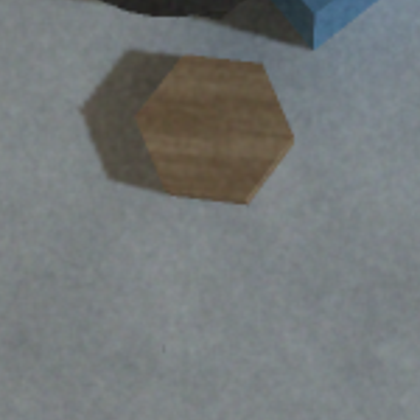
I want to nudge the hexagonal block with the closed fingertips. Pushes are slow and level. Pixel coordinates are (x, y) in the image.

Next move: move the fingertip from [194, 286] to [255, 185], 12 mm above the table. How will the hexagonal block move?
It slides, and turns counterclockwise by about 15° (seen from above).
